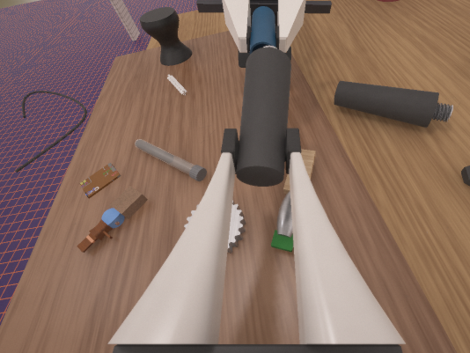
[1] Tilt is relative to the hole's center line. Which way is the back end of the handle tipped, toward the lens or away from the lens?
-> Away from the lens

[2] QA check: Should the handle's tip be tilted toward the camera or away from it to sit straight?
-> The tip should be tilted 1.9° away from the camera.

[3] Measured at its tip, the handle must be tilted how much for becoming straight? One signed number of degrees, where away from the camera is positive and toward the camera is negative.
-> +1.9°

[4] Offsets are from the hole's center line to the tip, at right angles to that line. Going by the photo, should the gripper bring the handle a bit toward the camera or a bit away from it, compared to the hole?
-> A bit away from the camera, 1 mm.

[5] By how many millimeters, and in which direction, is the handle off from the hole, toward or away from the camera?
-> 1 mm toward the camera

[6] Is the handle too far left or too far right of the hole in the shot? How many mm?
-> Right, 5 mm

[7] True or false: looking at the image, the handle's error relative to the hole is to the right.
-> True

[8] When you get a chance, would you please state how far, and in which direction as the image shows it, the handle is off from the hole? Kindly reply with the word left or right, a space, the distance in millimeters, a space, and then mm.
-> right 5 mm

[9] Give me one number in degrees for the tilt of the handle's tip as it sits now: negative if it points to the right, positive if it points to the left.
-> -3.1°
